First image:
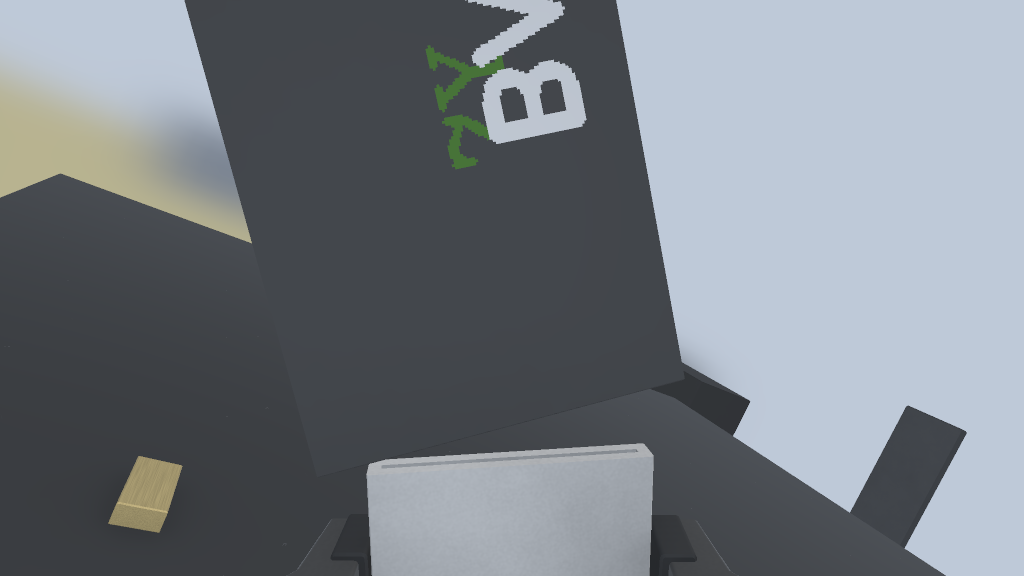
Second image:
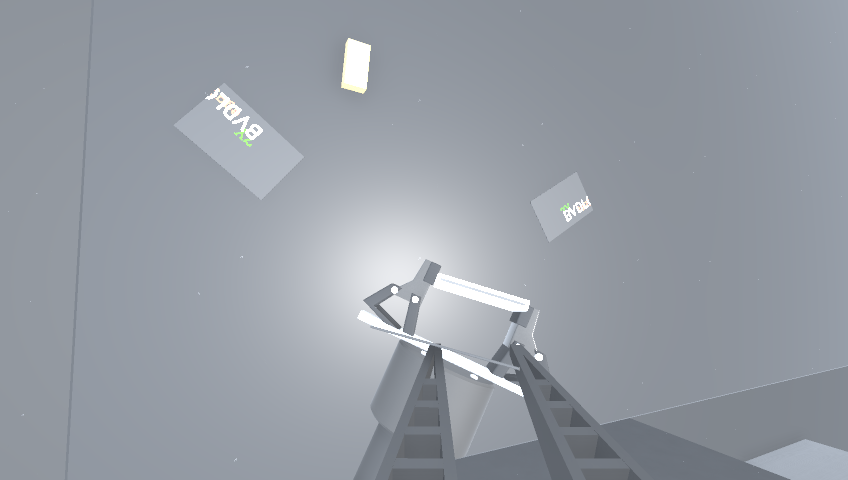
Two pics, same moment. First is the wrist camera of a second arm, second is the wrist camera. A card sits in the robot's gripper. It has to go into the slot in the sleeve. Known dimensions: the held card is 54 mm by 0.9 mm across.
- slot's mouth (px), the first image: (512, 458)
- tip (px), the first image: (508, 426)
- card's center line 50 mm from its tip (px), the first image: (427, 69)
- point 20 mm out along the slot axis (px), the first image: (511, 367)
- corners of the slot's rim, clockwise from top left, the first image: (385, 465), (632, 449), (634, 452), (384, 468)
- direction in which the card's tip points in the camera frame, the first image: [0.21, 0.97, 0.14]
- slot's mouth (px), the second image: (482, 291)
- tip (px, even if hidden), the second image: (461, 352)
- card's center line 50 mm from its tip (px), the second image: (452, 349)
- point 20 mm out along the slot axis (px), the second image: (487, 289)
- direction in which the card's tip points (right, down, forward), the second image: [0.17, 0.29, 0.94]
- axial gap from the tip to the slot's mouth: 23 mm
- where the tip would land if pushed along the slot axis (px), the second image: (457, 348)
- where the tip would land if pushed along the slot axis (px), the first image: (509, 572)
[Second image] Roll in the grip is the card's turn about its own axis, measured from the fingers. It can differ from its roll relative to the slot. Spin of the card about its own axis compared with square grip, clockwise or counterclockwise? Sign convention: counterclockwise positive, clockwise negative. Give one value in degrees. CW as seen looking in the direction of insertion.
-15.3
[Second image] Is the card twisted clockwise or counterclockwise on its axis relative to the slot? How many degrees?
counterclockwise, 2.0°
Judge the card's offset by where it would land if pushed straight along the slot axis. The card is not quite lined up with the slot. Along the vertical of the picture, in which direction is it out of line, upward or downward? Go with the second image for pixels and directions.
Downward
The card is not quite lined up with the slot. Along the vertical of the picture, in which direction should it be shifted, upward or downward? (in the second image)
Upward
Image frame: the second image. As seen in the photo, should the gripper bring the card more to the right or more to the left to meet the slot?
It should bring it more to the right.
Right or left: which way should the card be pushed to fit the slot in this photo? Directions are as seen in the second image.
It should be pushed to the right.
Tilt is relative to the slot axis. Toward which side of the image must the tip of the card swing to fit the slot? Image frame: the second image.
Left
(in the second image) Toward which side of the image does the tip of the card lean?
Right
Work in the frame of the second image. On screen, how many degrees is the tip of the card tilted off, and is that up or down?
6.1°, down
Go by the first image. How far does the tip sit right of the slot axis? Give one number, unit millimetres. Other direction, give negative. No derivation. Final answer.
-1
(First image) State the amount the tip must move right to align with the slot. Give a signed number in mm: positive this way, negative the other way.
1
